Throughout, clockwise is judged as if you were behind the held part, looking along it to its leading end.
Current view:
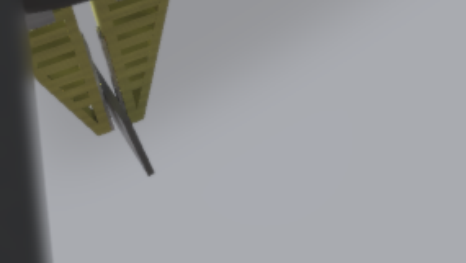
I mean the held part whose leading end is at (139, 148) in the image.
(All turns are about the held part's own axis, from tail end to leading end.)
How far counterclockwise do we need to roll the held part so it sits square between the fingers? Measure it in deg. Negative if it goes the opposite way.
6
